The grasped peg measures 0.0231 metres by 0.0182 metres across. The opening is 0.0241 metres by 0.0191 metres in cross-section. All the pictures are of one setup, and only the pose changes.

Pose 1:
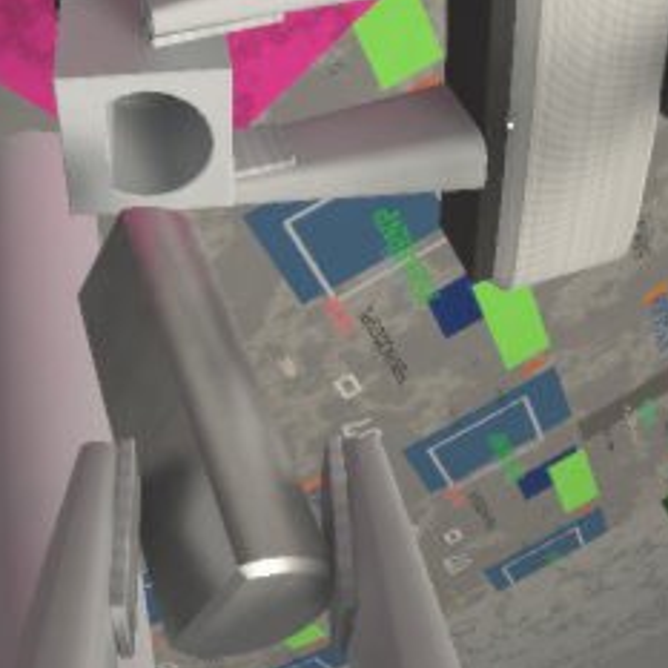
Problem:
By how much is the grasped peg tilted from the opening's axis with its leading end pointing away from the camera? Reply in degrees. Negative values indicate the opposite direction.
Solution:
0.8

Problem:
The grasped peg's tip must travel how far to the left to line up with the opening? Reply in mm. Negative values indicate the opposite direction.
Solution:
-3.2
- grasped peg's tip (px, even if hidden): (133, 256)
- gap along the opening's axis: 27.9 mm

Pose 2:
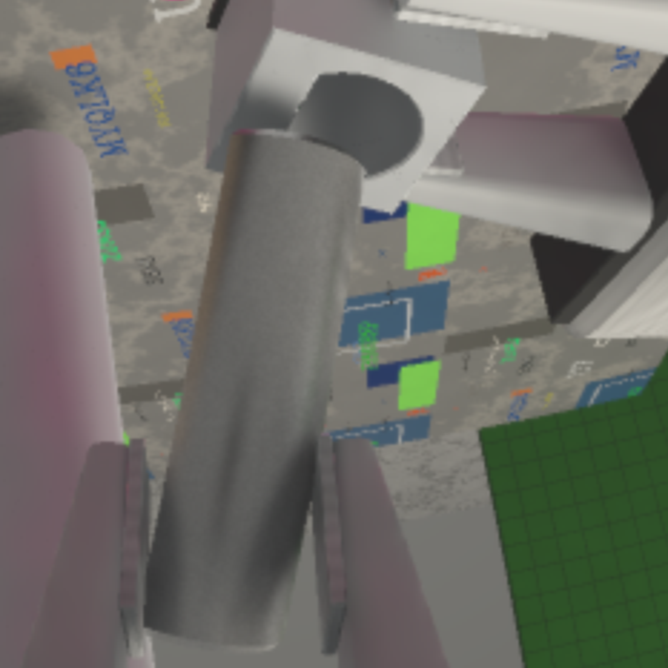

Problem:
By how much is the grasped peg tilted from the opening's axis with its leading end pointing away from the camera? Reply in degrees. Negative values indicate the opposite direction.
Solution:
-22.7

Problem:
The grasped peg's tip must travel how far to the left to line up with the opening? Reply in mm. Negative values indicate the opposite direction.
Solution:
-7.8
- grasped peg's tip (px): (285, 153)
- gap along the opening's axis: 5.0 mm
